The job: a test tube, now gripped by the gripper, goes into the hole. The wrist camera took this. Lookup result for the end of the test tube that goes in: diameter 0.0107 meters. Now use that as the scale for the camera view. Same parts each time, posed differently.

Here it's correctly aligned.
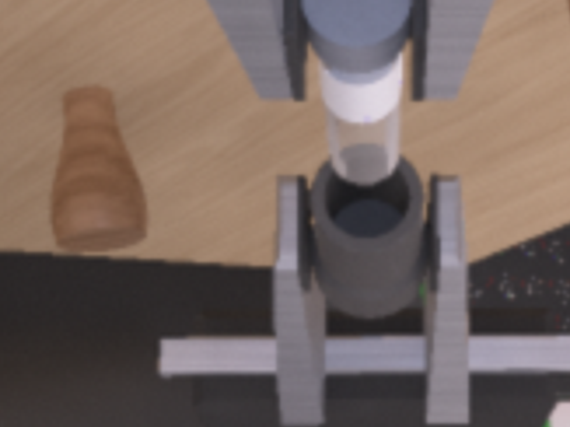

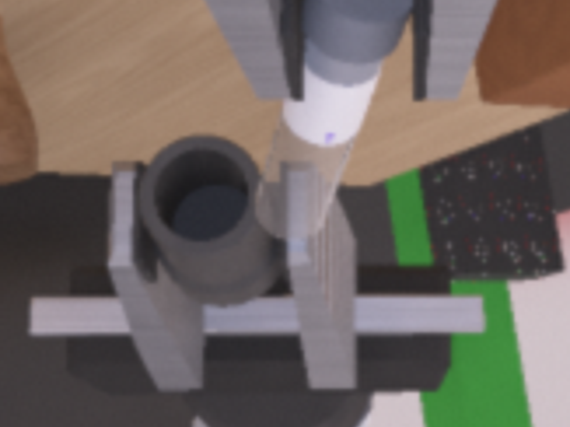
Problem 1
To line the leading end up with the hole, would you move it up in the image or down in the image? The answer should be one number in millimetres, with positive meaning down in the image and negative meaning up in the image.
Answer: -3.5
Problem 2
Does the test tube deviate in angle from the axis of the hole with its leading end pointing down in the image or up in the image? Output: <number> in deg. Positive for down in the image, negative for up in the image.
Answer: 18
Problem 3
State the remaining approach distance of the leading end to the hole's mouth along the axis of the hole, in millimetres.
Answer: Hard to tell from nearly end-on: probably 0 to 23 mm. A side view would help.

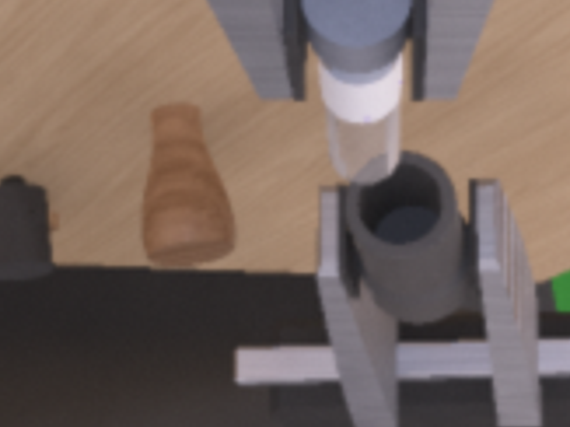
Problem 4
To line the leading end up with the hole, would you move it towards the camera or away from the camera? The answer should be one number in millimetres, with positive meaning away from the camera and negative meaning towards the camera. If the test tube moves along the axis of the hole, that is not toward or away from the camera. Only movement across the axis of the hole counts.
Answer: -1.0
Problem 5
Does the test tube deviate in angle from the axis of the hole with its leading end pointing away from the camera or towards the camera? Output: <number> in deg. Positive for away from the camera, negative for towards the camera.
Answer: 2
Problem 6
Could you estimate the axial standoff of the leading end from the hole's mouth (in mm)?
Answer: 25.7

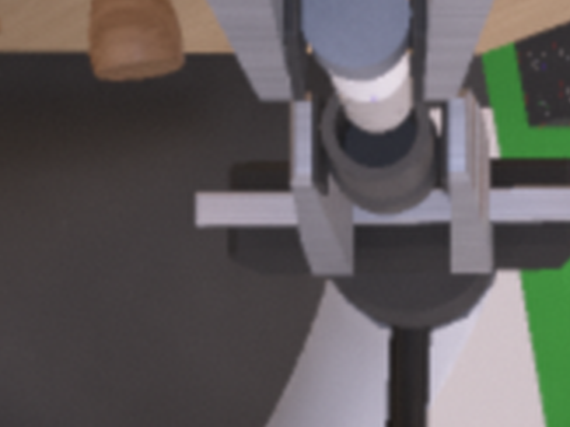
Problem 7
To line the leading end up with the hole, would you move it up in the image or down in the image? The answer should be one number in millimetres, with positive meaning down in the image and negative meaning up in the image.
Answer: 0.0
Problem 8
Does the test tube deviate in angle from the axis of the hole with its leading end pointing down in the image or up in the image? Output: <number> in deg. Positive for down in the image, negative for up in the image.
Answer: 0
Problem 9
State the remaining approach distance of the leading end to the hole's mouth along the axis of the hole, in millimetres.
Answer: Hard to tell from nearly end-on: probably 21 to 48 mm. A side view would help.

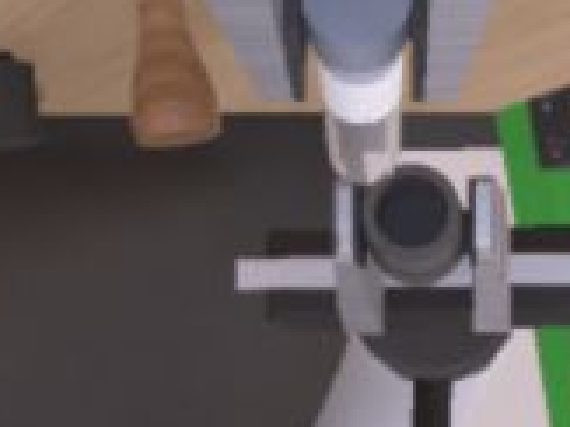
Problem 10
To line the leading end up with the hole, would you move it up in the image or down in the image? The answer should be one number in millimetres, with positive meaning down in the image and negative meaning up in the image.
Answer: 1.0
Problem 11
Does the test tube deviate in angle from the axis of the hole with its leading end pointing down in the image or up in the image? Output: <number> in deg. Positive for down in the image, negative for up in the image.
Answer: 10
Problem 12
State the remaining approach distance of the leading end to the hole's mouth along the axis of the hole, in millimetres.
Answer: Hard to tell from nearly end-on: probably 55 to 85 mm. A side view would help.

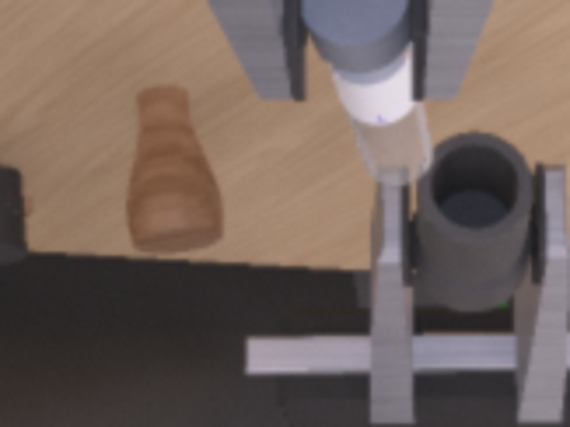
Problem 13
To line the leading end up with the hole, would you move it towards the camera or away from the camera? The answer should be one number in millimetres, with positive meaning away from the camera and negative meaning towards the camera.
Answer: 0.2
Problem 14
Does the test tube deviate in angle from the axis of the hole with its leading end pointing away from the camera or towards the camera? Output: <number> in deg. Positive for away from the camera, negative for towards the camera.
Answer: 0
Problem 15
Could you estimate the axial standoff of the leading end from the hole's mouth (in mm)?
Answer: 15.9

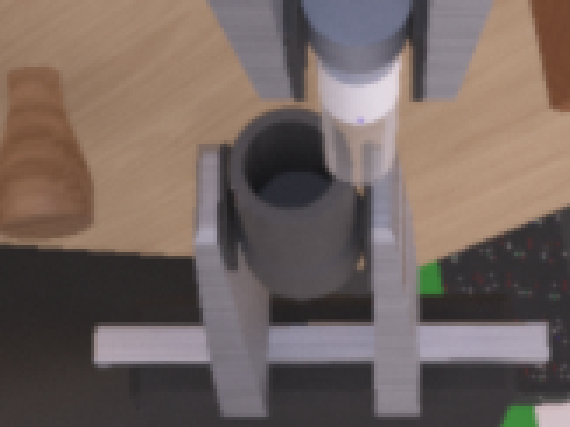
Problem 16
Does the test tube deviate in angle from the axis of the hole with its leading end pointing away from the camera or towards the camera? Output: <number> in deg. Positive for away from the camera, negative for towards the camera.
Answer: 0
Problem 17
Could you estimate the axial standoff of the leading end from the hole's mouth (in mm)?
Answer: 2.2
